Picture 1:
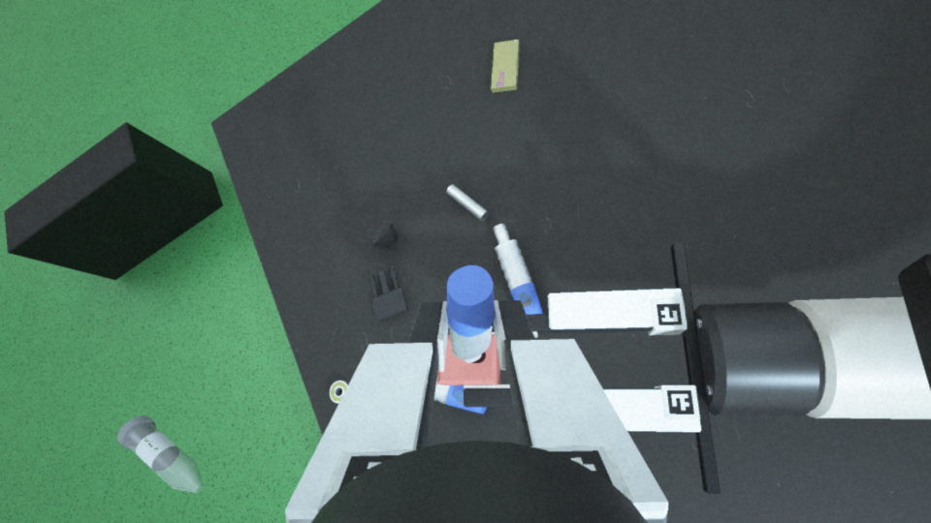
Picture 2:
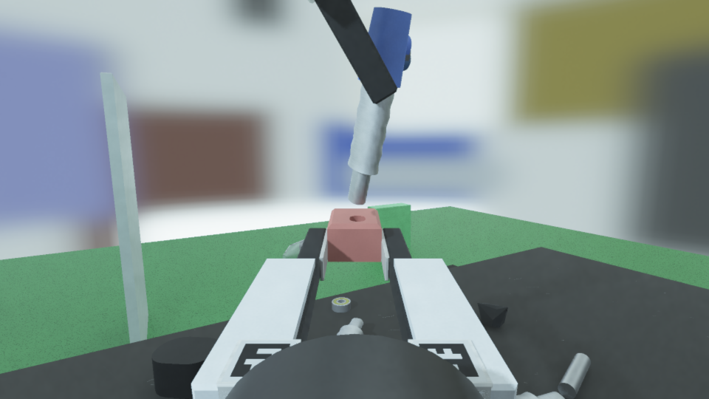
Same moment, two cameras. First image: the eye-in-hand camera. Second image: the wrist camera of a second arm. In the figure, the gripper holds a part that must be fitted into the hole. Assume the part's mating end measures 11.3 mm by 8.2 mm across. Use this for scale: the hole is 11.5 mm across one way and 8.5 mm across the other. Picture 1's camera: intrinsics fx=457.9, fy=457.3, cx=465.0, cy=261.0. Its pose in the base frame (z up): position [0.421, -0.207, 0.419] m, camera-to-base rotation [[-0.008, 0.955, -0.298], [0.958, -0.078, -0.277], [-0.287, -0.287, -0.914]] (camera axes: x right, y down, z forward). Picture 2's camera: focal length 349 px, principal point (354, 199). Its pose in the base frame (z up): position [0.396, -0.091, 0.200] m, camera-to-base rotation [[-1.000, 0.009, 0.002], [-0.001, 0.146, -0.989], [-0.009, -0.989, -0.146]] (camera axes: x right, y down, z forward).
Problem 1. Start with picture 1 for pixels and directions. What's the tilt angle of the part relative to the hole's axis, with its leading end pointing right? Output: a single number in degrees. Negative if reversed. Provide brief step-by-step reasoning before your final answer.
Leading end at (471, 354)
50 mm back along its center line: (471, 323)
If it were straight, that would be at (451, 342)
The difference has a component of 18.8 px right
At about 2.16 px/mm, that's 18.8 / 2.16 = 8.7 mm
Its back end leans asin(8.7 / 50) = 10° that way, so its leading end points left
Answer: -10
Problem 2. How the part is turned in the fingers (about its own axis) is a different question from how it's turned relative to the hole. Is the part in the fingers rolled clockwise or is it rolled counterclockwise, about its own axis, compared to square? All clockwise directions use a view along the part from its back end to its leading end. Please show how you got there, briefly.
Across its leading end, its midline runs from (463, 358) to (480, 350)
Square in the fingers, that would run from (462, 354) to (481, 354)
So it's rolled about 25° counterclockwise
Answer: Counterclockwise
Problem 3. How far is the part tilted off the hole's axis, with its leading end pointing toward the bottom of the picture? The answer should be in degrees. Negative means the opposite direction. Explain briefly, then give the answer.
Leading end at (471, 354)
50 mm back along its center line: (471, 323)
If it were straight, that would be at (451, 342)
The difference has a component of 18.6 px toward the top of the picture
At about 2.21 px/mm, that's 18.6 / 2.21 = 8.4 mm
Its back end leans asin(8.4 / 50) = 10° that way, so its leading end points toward the bottom of the picture
Answer: 10
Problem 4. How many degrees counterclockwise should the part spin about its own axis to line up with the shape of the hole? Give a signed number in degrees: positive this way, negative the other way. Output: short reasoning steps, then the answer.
Across its leading end, its midline runs from (463, 358) to (480, 350)
Matched to the hole, that would run from (462, 354) to (481, 354)
So it's rolled about 28° counterclockwise
Answer: -28
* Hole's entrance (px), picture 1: (475, 355)
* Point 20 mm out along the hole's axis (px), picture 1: (469, 351)
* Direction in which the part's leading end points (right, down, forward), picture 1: [0.02, 0.46, 0.89]
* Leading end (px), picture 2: (356, 200)
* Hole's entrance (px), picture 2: (357, 218)
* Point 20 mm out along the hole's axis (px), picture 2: (357, 182)
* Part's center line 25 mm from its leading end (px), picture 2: (364, 156)
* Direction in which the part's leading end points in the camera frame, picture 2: [-0.17, 0.90, 0.40]
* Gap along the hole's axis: 9.8 mm
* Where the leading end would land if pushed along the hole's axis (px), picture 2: (356, 218)
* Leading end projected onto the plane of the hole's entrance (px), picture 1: (475, 356)
